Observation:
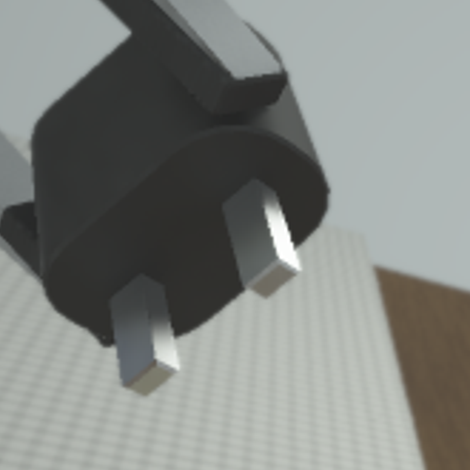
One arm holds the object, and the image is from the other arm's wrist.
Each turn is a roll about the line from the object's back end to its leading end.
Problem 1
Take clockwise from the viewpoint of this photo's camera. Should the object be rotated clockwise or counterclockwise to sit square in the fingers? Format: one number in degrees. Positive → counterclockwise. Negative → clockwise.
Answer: 25

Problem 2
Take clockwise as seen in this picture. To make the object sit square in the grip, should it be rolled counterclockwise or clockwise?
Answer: Counterclockwise
